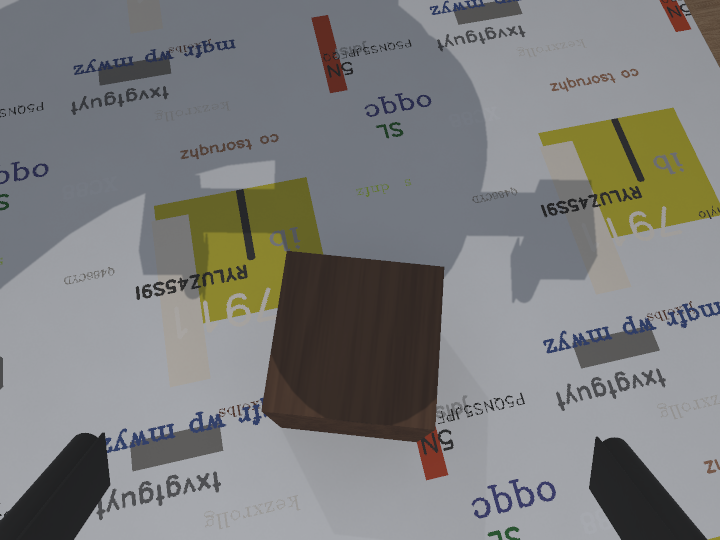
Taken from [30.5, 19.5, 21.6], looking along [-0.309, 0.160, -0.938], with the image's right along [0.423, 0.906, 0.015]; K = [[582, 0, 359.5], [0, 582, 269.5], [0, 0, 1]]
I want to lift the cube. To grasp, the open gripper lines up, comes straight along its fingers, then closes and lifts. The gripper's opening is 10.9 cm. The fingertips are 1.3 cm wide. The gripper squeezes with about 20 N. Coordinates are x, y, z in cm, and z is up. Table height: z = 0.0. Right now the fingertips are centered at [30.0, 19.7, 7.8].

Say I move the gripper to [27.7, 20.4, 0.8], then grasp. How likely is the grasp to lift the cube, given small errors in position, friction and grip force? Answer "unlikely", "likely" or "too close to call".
likely

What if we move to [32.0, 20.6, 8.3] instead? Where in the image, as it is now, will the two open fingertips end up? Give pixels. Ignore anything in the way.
[168, 526] and [689, 530]

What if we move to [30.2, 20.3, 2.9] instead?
[189, 461] and [547, 464]

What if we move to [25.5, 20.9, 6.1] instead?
[127, 285] and [516, 290]
